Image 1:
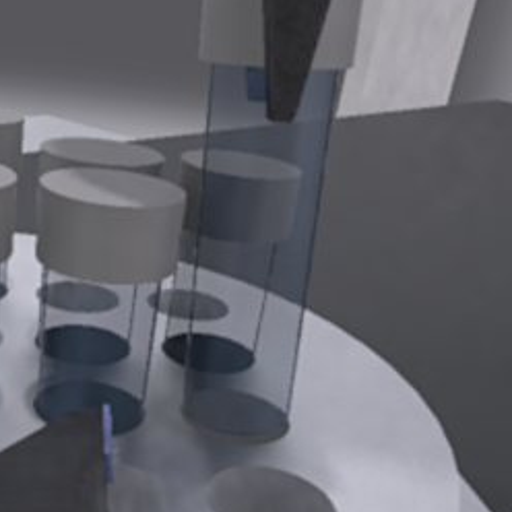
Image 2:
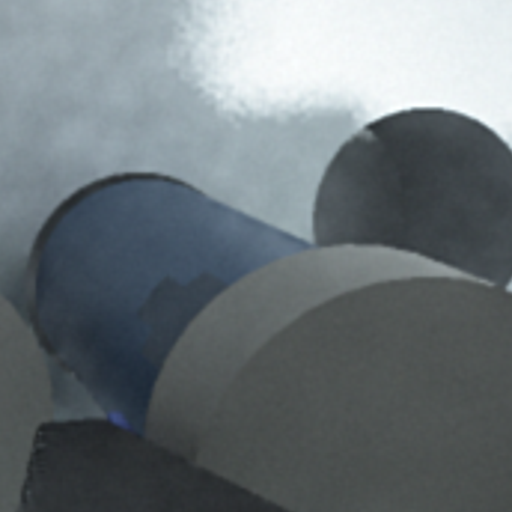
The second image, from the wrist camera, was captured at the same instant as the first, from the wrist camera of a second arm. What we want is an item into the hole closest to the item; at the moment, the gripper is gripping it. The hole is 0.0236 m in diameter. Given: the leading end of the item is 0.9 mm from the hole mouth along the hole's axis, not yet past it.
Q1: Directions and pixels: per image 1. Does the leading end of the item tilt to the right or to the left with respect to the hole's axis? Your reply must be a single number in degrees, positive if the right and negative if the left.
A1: +4.2

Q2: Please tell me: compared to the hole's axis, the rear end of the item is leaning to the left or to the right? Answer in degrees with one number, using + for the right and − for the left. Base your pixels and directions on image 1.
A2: -4.2

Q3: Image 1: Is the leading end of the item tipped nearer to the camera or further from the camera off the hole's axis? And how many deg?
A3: 1.2° nearer
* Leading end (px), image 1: (235, 412)
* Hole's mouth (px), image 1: (234, 415)
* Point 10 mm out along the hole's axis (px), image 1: (242, 373)
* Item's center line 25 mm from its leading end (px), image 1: (247, 300)
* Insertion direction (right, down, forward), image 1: [-0.11, 0.89, 0.44]
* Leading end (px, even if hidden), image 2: (141, 285)
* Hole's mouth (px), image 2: (136, 284)
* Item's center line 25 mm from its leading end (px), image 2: (194, 327)
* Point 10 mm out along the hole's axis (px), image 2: (158, 293)
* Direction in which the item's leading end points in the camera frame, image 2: [-0.02, -0.18, 0.98]
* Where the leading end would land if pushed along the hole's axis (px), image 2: (139, 285)
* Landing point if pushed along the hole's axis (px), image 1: (234, 415)
